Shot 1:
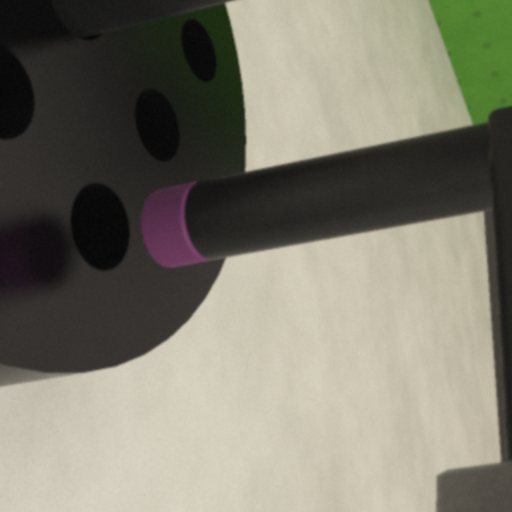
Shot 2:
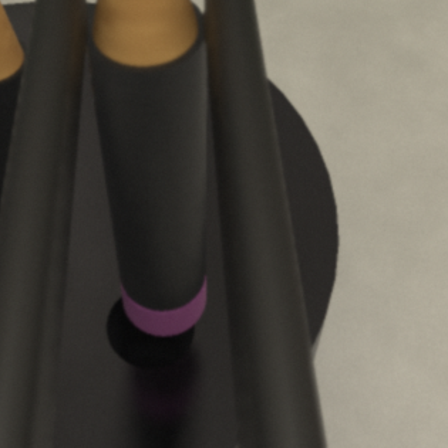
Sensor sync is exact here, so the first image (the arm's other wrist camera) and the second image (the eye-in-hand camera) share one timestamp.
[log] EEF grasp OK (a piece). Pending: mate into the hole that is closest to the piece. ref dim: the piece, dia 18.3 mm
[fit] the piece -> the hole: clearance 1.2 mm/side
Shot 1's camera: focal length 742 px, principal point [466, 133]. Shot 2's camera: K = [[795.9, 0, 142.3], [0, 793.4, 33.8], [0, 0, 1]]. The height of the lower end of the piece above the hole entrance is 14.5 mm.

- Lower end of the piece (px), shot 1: [163, 228]
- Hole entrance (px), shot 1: [101, 226]
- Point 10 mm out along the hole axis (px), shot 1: [140, 218]
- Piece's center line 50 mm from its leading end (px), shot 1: [365, 189]
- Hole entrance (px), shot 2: [150, 325]
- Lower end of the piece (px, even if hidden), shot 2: [164, 297]
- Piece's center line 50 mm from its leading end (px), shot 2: [154, 159]
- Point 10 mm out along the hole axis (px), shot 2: [150, 303]
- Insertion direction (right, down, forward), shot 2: [0.02, 0.75, 0.66]
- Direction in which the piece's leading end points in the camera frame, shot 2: [0.05, 0.72, 0.69]
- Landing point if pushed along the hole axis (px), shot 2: [164, 330]
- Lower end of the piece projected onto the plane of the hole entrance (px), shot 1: [107, 239]

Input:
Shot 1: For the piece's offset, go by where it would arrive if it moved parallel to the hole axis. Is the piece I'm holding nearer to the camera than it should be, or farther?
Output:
It's farther than it should be.

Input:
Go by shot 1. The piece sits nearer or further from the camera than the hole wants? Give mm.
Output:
Further, 1 mm.

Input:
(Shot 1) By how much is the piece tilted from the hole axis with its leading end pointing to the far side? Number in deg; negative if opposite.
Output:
3

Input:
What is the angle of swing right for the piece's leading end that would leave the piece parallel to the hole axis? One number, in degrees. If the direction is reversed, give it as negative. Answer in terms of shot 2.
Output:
-2

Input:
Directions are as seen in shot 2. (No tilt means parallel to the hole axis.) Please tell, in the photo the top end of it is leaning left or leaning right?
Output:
left

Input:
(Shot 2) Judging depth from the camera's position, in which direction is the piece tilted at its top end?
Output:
Toward the camera's position

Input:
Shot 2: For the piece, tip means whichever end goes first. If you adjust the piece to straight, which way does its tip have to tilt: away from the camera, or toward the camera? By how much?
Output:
Toward the camera, 3 degrees
